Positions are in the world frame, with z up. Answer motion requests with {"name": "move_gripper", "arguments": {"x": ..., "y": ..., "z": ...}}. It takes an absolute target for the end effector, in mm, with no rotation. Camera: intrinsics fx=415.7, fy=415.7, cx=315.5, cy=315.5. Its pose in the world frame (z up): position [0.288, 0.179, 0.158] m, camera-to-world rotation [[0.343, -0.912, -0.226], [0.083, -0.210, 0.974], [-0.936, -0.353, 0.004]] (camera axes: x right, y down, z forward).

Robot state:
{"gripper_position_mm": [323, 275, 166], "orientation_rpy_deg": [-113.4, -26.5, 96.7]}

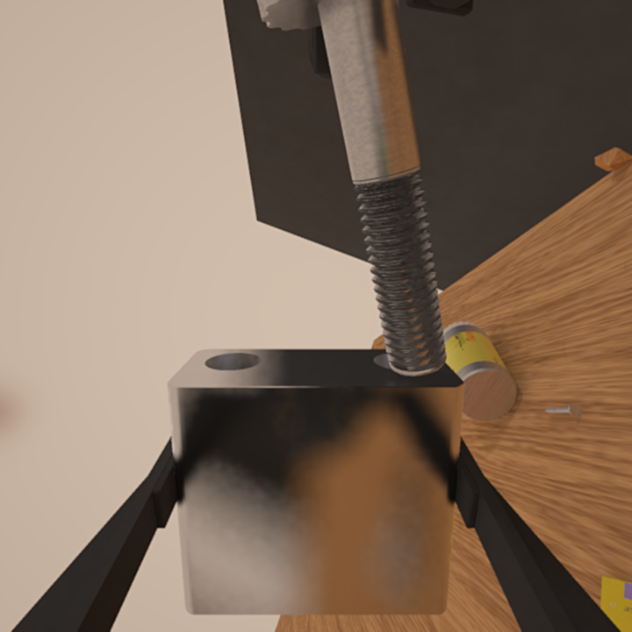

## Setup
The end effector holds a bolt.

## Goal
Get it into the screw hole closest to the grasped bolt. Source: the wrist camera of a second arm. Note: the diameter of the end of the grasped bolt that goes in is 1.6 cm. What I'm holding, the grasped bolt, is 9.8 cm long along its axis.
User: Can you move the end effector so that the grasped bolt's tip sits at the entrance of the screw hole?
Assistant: {"name": "move_gripper", "arguments": {"x": 318, "y": 288, "z": 167}}
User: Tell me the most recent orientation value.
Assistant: [-113.4, -26.5, 96.7]
